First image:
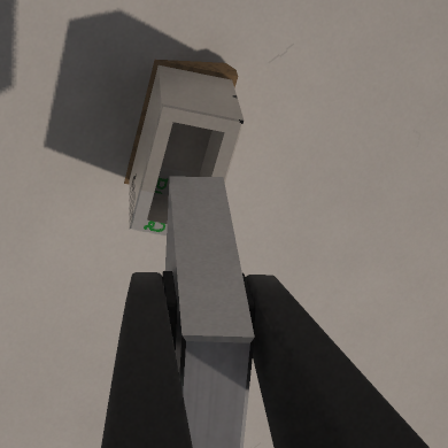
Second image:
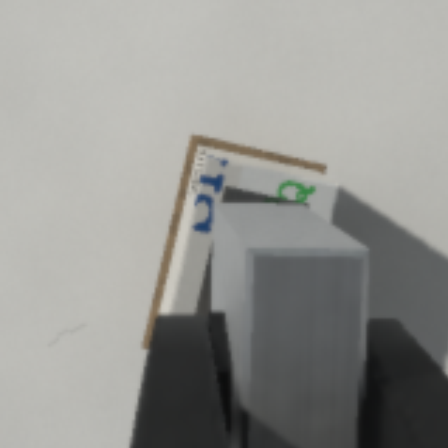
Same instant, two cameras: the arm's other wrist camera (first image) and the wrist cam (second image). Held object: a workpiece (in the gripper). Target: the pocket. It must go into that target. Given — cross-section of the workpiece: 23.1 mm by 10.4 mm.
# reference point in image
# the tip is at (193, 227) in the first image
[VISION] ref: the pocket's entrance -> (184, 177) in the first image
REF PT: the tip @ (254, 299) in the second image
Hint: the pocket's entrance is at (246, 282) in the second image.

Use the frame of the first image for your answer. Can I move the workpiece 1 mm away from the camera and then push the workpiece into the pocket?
Not yet. That move goes the wrong way. Turn the workpiece 11.6° clockwise, as seen from its tail end. Move the workpiece 1 mm towards the camera. Then slide it straight in.
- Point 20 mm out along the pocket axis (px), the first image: (189, 216)
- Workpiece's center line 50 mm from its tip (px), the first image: (210, 375)
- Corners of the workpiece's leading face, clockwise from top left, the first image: (172, 178), (219, 178), (212, 275), (167, 274)
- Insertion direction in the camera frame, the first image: [0.09, -0.47, 0.88]
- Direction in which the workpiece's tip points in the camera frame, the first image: [0.09, -0.48, 0.87]
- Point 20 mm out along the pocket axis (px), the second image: (257, 304)
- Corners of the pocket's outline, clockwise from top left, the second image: (225, 185), (309, 204), (266, 378), (183, 359)
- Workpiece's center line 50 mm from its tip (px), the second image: (296, 369)
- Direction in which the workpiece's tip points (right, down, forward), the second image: [0.09, -0.12, 0.99]
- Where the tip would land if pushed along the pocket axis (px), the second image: (242, 274)
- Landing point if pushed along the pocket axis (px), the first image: (187, 181)
